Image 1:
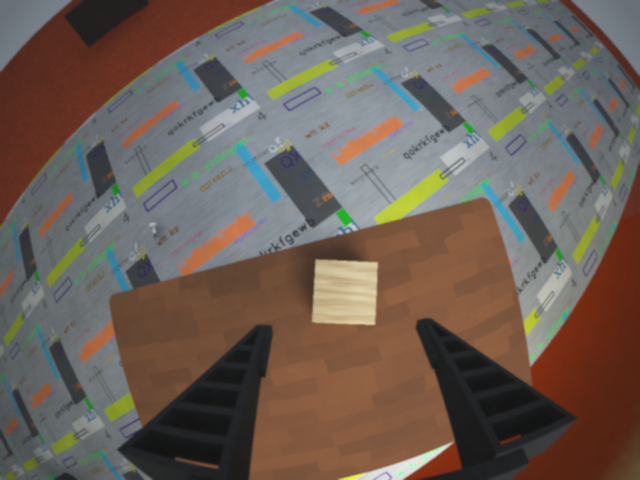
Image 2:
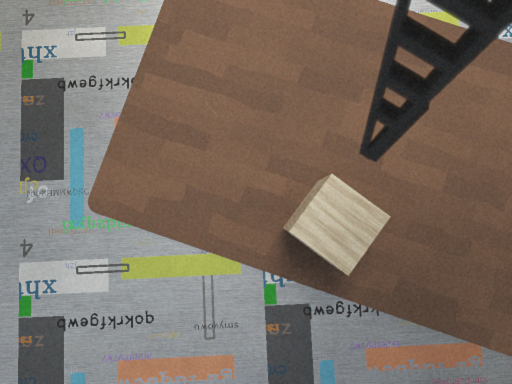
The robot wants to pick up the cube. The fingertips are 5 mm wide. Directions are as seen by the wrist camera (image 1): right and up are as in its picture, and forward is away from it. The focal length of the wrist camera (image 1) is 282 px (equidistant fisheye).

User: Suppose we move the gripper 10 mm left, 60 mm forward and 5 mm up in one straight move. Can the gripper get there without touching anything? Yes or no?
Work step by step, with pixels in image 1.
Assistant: Path of the gripper's tip: (345, 328) to (321, 291)
Height above the table: 131 mm to 73 mm
Nothing is in the way.
Answer: Yes
